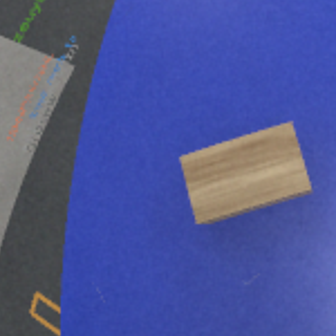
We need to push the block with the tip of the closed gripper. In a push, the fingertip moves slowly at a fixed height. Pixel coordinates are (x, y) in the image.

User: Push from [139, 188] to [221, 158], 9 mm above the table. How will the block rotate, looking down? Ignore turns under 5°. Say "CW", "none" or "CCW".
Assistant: CW
